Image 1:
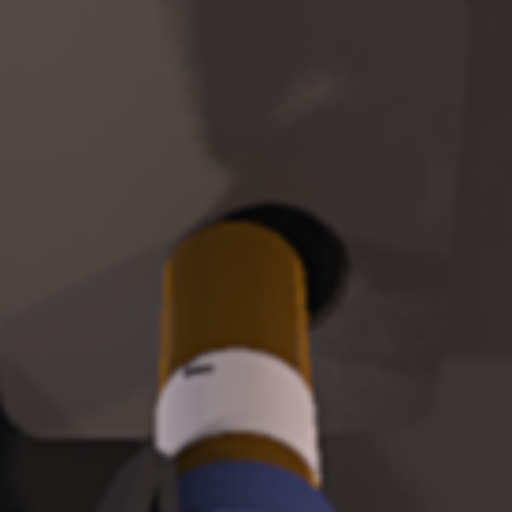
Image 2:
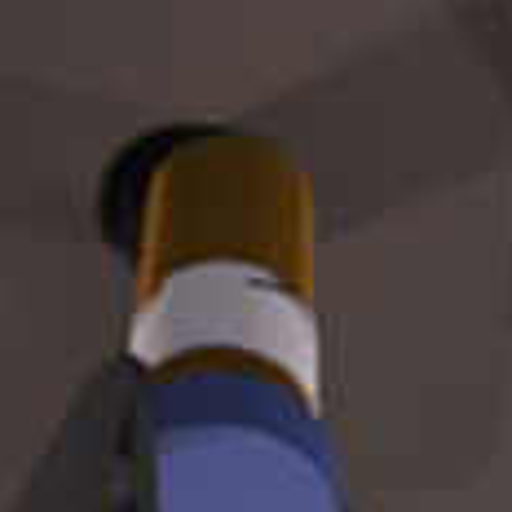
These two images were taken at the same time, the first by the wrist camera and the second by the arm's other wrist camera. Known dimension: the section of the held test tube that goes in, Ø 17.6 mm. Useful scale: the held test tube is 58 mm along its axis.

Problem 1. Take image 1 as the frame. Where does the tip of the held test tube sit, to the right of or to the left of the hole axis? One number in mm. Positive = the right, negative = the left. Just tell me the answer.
-4.5
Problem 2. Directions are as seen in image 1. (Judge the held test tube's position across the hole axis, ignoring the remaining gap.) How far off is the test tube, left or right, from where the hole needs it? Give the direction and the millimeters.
4.5 mm left
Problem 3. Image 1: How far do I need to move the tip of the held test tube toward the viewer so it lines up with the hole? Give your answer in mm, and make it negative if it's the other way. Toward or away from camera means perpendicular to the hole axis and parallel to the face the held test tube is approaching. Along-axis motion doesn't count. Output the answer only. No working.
0.6
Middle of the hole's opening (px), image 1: (268, 274)
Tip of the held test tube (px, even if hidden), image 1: (232, 280)
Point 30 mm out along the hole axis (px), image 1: (275, 417)
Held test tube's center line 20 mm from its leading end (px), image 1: (234, 372)
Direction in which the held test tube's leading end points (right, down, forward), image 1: [-0.01, -0.69, 0.72]
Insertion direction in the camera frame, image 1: [-0.01, -0.69, 0.72]
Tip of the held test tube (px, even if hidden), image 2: (230, 203)
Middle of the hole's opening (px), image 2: (189, 208)
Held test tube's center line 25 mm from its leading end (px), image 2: (224, 324)
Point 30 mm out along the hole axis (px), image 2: (177, 356)
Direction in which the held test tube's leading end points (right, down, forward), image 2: [0.03, -0.62, 0.78]
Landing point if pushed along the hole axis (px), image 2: (230, 202)
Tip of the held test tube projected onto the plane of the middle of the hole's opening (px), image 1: (232, 279)
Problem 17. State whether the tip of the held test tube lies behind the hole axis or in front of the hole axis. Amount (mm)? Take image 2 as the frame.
In front, 1.0 mm
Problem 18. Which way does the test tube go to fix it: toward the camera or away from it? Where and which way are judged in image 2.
Away from the camera, 1.0 mm.
